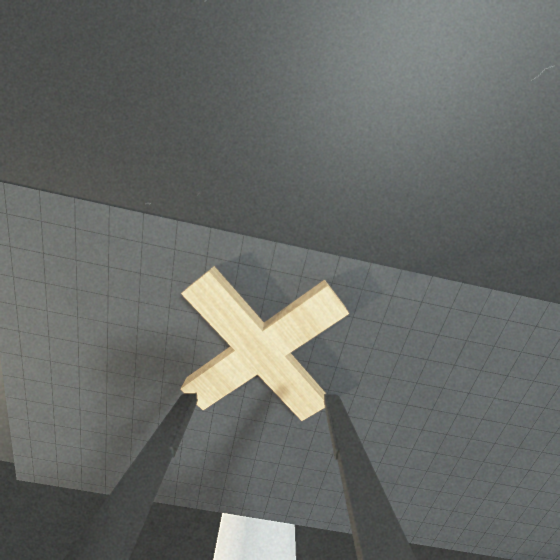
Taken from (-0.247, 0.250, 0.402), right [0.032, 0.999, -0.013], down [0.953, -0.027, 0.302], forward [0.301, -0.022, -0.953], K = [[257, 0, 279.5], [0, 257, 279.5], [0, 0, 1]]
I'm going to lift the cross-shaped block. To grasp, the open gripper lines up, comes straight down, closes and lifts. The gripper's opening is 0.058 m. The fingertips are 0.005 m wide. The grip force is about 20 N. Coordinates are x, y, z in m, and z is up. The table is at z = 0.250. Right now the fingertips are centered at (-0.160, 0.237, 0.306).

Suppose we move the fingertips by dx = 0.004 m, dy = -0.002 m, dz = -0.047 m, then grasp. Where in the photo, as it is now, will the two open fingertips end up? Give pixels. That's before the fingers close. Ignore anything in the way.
(219, 348) and (309, 349)

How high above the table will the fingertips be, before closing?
0.009 m

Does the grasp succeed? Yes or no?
Yes

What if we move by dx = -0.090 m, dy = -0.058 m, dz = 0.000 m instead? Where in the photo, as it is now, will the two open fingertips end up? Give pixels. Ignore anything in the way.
(3, 194) and (164, 194)
